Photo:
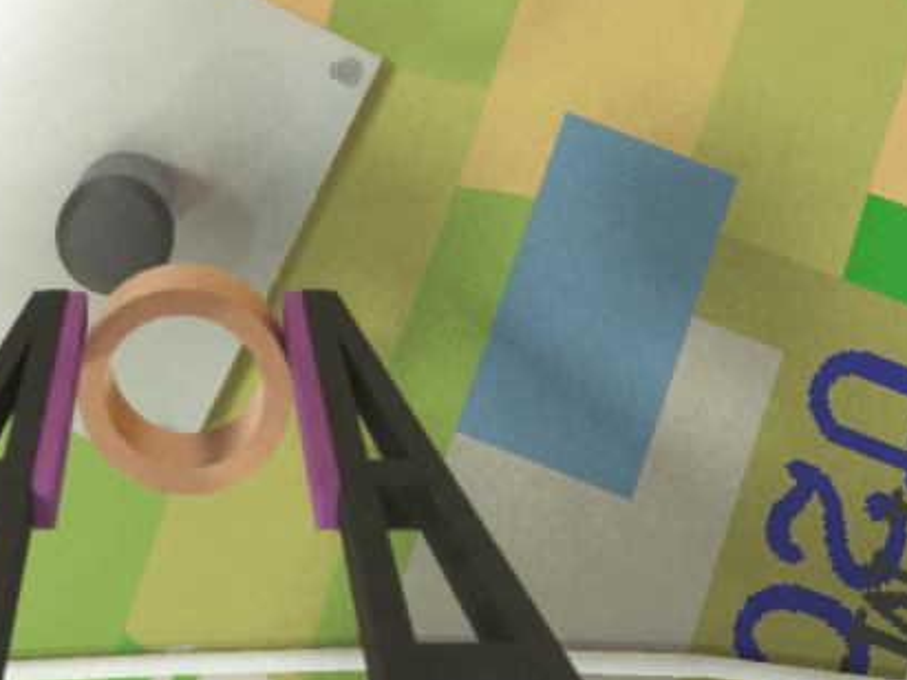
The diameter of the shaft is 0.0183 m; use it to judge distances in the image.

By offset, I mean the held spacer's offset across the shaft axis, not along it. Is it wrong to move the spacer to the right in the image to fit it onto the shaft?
Yes

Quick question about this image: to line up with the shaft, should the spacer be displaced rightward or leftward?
It should be displaced leftward.

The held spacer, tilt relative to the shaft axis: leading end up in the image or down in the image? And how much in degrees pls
up, 9°

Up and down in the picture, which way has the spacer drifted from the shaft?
Down

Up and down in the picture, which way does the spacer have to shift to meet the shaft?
Up
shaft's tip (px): [114, 237]
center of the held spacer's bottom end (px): [186, 360]
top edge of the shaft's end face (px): [114, 189]
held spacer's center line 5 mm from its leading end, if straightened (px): [187, 376]
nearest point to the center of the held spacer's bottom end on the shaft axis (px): [102, 281]
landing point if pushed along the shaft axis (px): [183, 302]
